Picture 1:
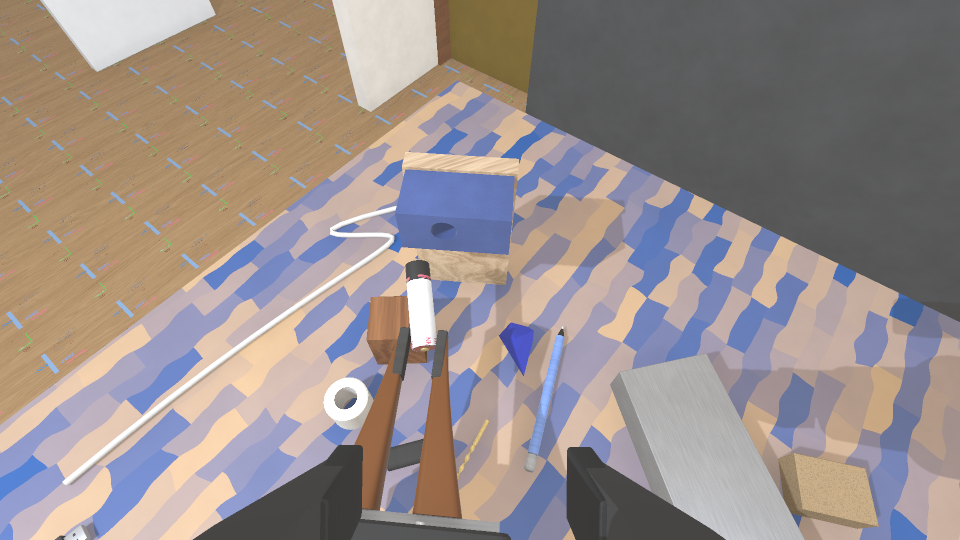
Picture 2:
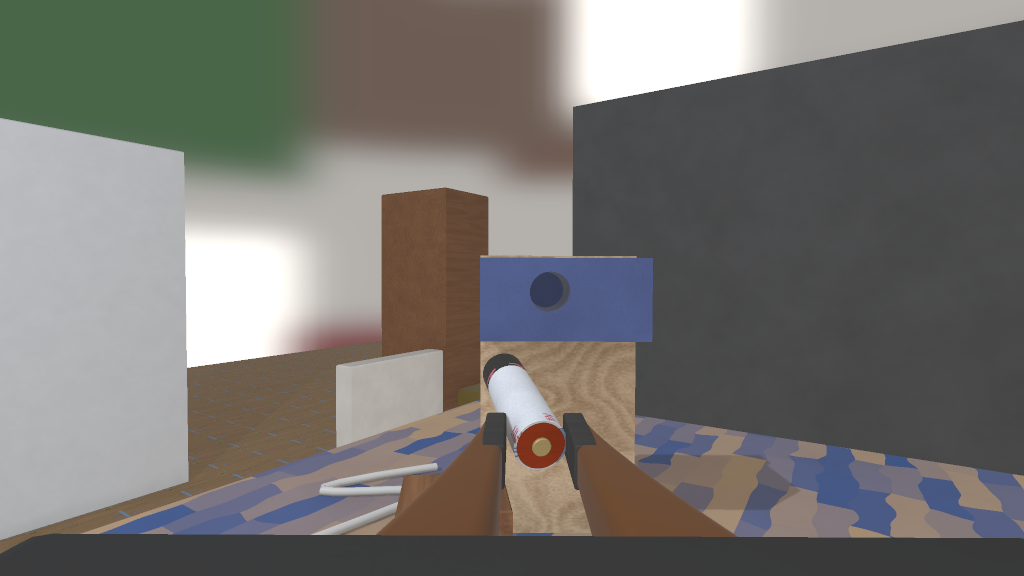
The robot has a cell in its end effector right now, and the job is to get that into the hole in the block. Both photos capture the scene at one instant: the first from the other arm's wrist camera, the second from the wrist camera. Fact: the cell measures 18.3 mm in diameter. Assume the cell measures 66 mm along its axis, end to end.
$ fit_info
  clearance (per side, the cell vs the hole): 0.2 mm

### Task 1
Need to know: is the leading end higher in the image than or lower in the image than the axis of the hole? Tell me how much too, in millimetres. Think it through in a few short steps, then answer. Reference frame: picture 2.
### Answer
Leading end at (502, 372), hole at (550, 292)
Gap along the axis ≈ 5.7 mm
Pushed straight in, it lands at (503, 370)
Its miss has a component of 78.0 px down in the image
Scale that way ≈ 2.18 px/mm
Offset = 78.0 / 2.18 = 35.8 mm
=> 35.8 mm lower

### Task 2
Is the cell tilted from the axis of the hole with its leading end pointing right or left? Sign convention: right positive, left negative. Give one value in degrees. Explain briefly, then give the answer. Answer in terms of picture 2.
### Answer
Leading end at (502, 372)
50 mm back along its center line: (529, 424)
If it were straight, that would be at (499, 399)
The difference has a component of 30.0 px right
At about 2.82 px/mm, that's 30.0 / 2.82 = 10.6 mm
Its back end leans asin(10.6 / 50) = 12° that way, so its leading end points left
=> -12

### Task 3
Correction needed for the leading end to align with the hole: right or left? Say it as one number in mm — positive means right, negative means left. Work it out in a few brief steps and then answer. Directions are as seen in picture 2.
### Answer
Leading end at (502, 372), hole at (550, 292)
Gap along the axis ≈ 5.7 mm
Pushed straight in, it lands at (503, 370)
Its miss has a component of 47.3 px left
Scale that way ≈ 2.18 px/mm
Offset = 47.3 / 2.18 = 21.7 mm
=> +21.7

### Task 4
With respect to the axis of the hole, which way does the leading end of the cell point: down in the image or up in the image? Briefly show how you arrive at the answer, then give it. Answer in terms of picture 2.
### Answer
Leading end at (502, 372)
50 mm back along its center line: (529, 424)
If it were straight, that would be at (499, 399)
The difference has a component of 26.8 px down in the image
At about 2.8 px/mm, that's 26.8 / 2.8 = 9.6 mm
Its back end leans asin(9.6 / 50) = 11° that way, so its leading end points up in the image
=> Up

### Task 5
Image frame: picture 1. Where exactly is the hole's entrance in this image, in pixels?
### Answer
(443, 231)

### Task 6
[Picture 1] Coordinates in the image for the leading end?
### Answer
(417, 264)

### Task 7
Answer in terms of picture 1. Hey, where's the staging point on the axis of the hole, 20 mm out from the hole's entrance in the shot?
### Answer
(440, 254)

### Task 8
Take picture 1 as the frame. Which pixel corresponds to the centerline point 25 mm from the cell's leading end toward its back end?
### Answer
(420, 295)

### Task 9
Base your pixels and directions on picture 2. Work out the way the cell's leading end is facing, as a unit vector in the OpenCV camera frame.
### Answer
[-0.21, -0.22, 0.95]

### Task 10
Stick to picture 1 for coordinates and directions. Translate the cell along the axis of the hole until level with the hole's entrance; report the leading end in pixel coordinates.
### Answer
(418, 258)

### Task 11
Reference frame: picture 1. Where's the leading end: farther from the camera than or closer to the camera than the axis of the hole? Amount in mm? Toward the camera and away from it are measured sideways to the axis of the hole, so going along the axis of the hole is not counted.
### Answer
39.2 mm farther

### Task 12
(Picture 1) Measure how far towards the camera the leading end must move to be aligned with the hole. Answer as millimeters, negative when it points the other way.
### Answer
+39.2
